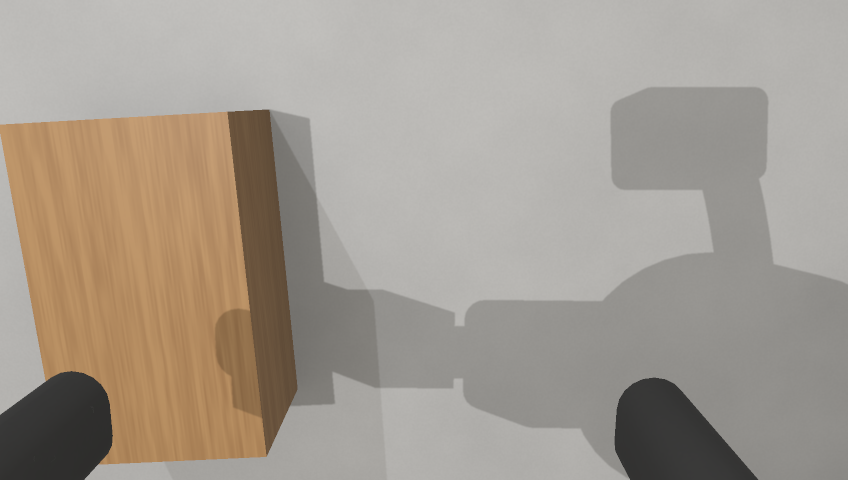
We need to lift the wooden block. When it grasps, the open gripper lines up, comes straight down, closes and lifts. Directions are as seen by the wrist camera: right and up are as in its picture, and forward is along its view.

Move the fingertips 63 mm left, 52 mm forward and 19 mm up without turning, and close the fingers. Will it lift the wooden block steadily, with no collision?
Yes.

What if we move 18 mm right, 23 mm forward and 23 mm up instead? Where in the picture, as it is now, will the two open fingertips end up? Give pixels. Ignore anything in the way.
[247, 283] and [666, 287]

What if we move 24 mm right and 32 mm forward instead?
[282, 378] and [677, 383]

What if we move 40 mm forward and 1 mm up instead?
[191, 367] and [566, 371]

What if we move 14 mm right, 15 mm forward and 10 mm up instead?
[217, 346] and [658, 351]
